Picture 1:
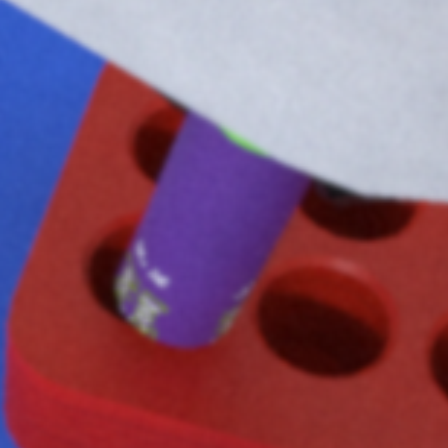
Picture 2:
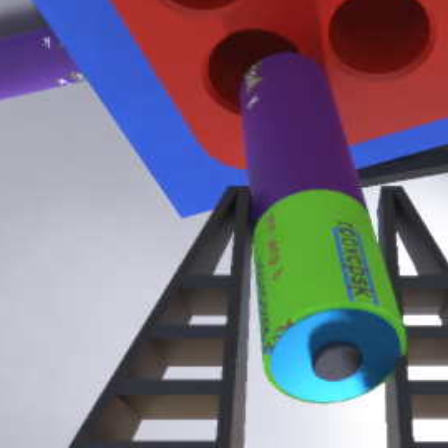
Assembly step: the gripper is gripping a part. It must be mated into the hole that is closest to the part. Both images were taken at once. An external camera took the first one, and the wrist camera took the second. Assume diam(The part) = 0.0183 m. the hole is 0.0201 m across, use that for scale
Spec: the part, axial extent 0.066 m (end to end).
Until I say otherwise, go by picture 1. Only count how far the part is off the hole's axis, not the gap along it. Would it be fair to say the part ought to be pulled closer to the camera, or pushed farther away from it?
pushed

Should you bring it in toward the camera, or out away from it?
Out away from it

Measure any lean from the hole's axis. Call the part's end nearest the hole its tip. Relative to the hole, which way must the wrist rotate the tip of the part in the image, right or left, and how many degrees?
Right, 10 degrees

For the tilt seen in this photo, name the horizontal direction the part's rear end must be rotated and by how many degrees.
Left, 10°

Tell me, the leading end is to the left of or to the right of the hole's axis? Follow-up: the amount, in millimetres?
Right, 3.8 mm

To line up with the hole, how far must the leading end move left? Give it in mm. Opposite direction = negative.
3.8
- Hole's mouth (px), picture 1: x=154, y=269
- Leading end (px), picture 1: x=175, y=296
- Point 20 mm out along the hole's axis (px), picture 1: x=169, y=185
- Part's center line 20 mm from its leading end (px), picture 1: x=216, y=214
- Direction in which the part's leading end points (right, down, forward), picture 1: [-0.20, 0.57, 0.80]
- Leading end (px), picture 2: x=285, y=91
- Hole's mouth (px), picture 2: x=256, y=74
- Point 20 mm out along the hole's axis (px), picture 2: x=248, y=139
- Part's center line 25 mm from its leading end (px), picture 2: x=299, y=165
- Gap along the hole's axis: 1.5 mm
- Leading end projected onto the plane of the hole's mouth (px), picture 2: x=285, y=87
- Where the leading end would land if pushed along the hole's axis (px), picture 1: x=174, y=302

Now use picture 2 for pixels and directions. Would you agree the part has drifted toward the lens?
No
